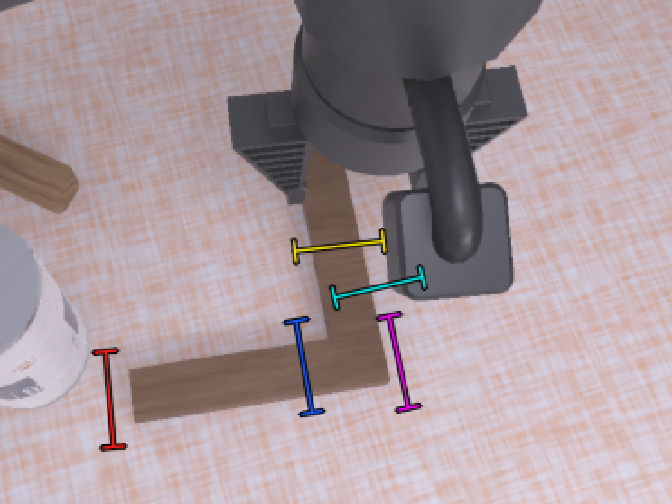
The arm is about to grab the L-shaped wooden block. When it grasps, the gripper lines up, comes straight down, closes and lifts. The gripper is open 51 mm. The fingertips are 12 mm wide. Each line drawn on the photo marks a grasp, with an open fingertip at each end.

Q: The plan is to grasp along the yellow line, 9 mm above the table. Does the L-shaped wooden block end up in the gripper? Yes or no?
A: Yes
